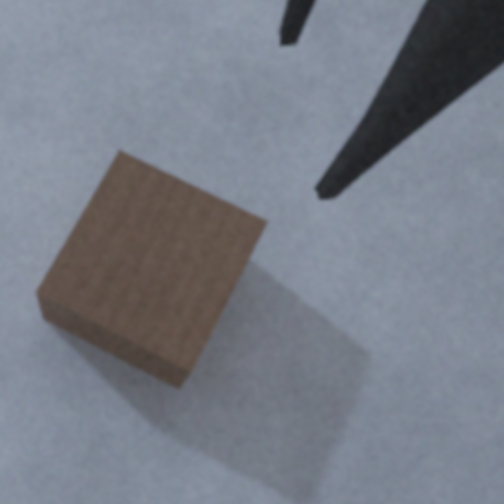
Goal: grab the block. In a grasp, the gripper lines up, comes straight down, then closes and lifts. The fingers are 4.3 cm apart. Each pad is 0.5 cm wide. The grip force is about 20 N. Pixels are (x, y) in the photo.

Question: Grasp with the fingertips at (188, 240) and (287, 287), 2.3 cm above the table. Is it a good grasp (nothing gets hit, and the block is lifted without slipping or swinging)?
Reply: No.
